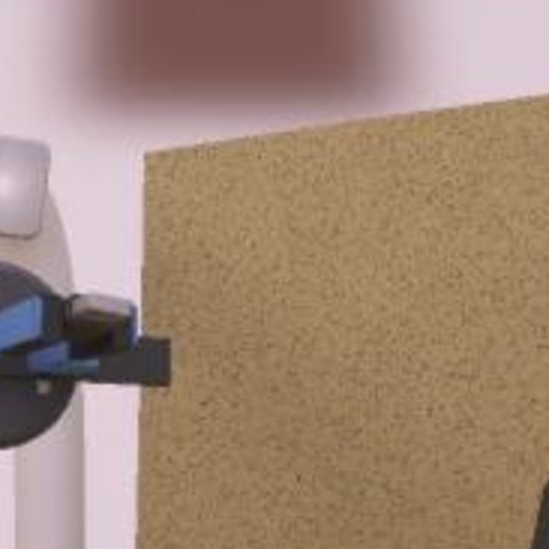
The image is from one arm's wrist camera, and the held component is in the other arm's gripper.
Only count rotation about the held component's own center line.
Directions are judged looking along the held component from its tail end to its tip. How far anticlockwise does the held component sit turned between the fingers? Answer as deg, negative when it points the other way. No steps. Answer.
+7

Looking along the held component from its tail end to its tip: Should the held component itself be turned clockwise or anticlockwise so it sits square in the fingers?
clockwise
